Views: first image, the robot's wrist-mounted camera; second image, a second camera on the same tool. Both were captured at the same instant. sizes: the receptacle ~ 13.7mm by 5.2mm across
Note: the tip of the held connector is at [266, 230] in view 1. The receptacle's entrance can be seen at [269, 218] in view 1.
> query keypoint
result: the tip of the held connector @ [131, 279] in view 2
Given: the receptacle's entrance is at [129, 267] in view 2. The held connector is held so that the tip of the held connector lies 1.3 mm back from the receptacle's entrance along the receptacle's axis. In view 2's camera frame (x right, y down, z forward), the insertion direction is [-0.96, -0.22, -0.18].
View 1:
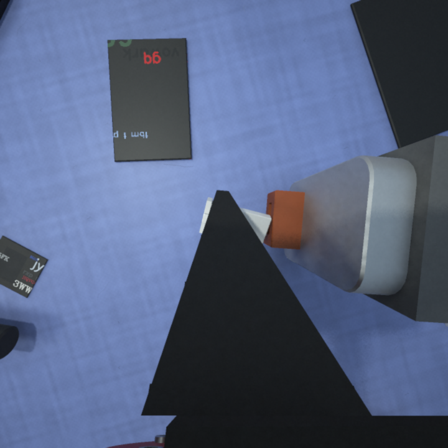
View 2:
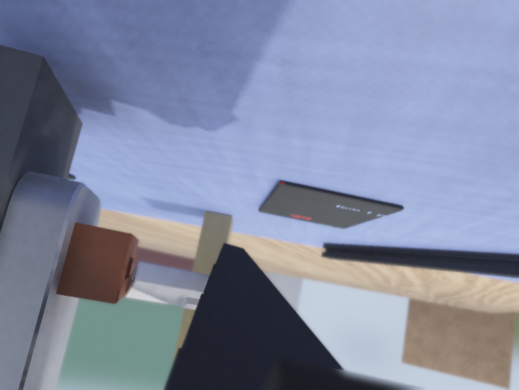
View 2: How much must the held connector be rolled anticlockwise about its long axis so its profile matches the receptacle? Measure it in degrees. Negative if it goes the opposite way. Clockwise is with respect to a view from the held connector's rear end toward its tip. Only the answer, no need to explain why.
21
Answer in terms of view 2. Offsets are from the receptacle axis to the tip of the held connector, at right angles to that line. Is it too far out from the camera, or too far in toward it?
Too far in toward the camera, 5.1 mm.
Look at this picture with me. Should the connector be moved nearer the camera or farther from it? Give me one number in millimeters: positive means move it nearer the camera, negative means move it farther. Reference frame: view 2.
-5.1 mm
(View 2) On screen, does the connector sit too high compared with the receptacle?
No
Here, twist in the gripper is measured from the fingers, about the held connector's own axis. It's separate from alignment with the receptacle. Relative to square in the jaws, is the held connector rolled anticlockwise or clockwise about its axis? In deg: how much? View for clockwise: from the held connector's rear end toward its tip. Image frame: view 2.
anticlockwise, 29 degrees
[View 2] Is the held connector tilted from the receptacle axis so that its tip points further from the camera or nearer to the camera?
nearer
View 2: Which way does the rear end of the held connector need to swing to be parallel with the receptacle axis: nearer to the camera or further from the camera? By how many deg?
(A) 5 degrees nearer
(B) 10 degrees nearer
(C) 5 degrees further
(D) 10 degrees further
B
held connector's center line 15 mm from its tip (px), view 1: [231, 222]
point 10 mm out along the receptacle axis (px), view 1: [245, 216]
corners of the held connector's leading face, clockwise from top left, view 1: [270, 215], [272, 218], [262, 246], [261, 241]
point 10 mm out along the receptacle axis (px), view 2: [172, 275]
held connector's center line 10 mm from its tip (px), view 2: [175, 287]
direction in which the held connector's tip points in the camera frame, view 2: [-0.91, -0.24, -0.34]
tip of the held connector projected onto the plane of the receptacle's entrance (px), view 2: [125, 278]
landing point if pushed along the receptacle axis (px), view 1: [269, 231]
